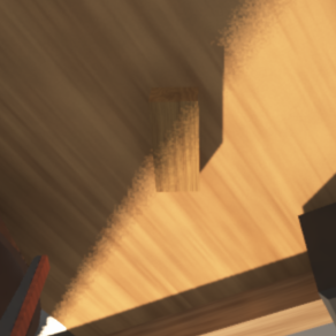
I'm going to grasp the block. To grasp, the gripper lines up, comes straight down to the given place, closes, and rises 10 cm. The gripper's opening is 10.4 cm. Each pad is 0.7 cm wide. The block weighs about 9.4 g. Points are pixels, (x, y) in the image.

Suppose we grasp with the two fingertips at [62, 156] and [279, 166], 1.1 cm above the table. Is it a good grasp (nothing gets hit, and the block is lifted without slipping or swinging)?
Yes
